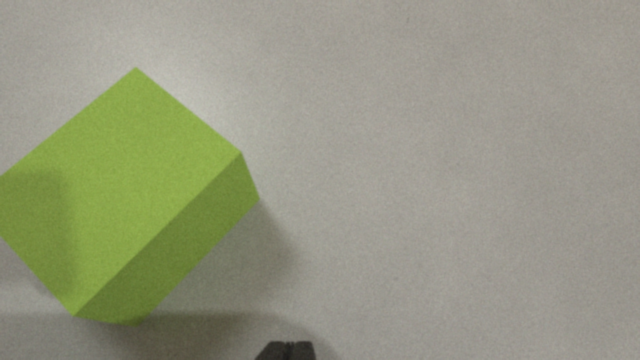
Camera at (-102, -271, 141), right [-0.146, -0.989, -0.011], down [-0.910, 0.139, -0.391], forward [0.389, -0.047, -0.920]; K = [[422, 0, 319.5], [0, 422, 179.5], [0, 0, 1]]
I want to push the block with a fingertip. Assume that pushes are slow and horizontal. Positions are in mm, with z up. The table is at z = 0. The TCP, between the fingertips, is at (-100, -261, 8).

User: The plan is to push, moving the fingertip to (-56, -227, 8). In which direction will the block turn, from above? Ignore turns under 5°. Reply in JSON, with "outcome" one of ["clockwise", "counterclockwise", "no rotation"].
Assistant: {"outcome": "no rotation"}
